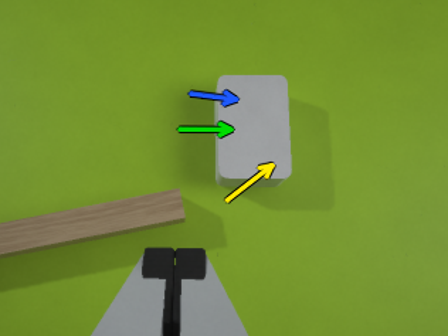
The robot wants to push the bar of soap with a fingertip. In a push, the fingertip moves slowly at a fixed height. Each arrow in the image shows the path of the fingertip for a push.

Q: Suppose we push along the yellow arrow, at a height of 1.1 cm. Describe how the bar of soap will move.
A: It slides, and turns counterclockwise by about 15° (seen from above).

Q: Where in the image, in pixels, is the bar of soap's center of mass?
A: (250, 131)

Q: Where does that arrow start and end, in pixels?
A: From (227, 200) to (272, 165)
